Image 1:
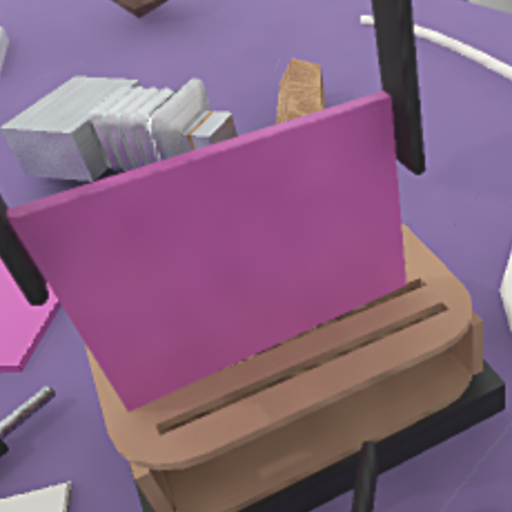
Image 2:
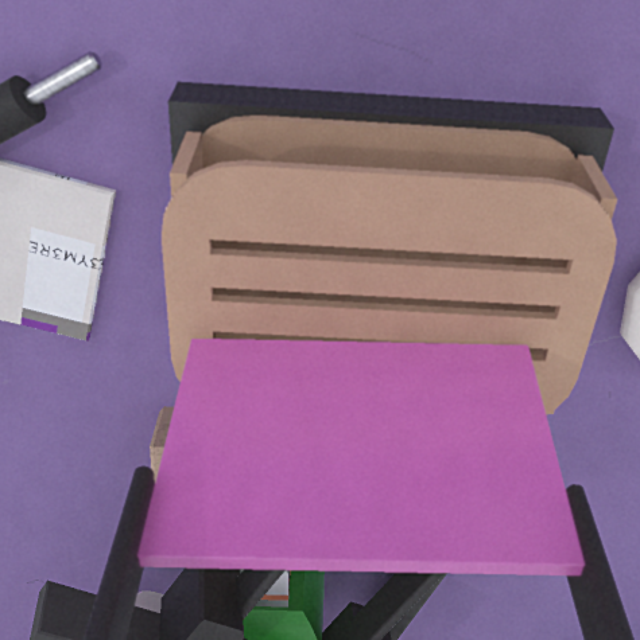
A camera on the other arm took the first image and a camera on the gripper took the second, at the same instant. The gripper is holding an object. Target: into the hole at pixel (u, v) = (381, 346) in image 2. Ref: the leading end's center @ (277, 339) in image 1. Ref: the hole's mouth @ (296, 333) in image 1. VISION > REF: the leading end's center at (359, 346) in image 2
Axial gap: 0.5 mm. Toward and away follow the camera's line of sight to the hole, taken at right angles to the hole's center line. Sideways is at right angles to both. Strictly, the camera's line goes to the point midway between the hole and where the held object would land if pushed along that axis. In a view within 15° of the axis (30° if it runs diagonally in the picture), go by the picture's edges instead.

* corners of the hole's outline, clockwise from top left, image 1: (144, 390), (420, 277), (426, 285), (147, 400)
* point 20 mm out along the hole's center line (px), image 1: (278, 269)
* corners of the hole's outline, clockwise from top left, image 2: (212, 331), (548, 348), (545, 361), (213, 344)
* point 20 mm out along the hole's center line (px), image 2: (384, 412)
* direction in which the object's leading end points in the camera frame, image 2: [0.01, -0.62, 0.79]
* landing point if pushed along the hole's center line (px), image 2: (359, 345)
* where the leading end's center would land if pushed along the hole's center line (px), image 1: (278, 341)
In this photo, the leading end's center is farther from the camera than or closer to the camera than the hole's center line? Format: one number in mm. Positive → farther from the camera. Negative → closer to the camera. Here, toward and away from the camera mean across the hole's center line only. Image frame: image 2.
-0.5
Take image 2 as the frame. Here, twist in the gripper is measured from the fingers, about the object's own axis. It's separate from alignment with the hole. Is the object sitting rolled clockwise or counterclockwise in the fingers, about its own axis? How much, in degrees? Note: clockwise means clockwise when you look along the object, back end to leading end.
counterclockwise, 2 degrees
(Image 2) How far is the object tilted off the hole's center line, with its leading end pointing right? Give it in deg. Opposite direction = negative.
+1
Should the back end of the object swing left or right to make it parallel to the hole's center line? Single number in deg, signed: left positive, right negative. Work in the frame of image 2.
-1
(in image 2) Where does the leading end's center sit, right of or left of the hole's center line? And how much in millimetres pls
left, 4.5 mm
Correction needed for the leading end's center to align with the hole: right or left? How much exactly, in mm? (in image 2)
right, 4.5 mm
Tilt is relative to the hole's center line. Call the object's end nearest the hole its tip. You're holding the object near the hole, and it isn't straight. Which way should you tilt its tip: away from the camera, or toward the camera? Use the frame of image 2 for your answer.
away
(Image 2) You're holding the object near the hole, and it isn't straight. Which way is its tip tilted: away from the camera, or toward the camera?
toward
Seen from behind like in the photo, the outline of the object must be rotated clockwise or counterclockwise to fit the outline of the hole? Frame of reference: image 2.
clockwise
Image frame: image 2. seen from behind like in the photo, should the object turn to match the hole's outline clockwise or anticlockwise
clockwise
